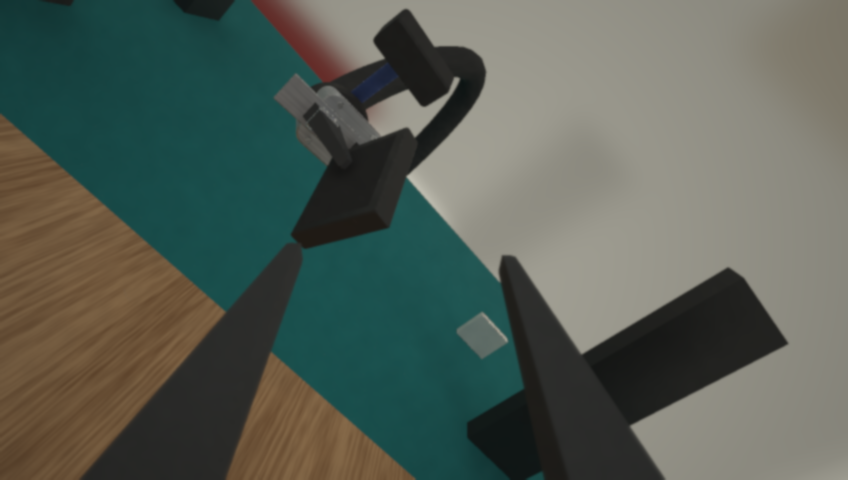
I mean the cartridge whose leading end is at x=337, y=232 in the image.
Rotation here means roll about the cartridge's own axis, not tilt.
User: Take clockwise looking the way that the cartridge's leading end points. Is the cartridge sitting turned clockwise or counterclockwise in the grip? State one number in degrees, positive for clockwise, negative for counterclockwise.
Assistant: -13
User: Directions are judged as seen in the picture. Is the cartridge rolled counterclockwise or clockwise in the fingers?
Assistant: Clockwise
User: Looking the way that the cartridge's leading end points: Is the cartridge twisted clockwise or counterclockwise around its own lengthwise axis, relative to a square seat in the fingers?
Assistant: Counterclockwise
